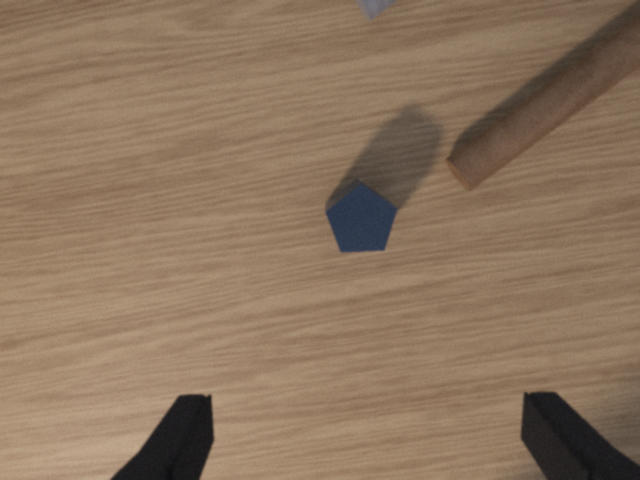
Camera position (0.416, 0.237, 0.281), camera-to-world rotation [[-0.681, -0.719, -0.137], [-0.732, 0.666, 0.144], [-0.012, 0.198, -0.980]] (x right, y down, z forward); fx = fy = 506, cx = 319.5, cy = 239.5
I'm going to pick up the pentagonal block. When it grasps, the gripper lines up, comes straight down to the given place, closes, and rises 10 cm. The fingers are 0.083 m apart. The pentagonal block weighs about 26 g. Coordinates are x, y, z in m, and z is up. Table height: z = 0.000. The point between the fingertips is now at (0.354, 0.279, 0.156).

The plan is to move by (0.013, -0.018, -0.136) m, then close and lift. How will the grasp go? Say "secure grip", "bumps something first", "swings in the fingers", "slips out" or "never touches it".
secure grip
